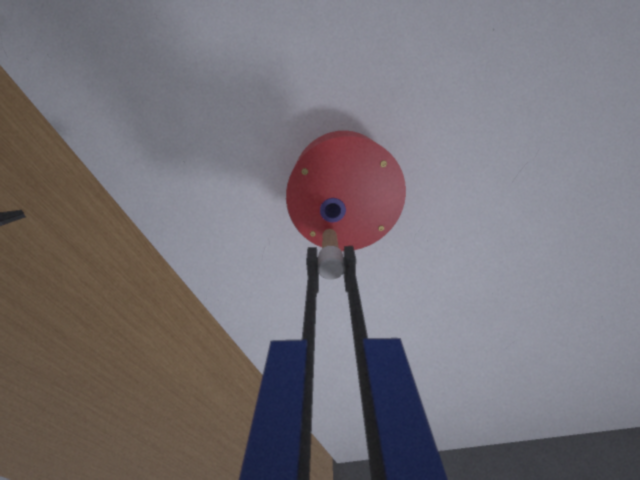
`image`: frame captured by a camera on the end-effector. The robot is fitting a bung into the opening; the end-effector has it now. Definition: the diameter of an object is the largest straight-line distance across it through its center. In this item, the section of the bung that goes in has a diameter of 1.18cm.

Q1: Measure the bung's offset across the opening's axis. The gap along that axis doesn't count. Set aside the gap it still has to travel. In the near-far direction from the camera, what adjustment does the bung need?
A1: Move it nearer the camera.
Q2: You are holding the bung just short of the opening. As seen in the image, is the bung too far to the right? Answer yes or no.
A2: No
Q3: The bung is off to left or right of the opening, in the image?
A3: Left
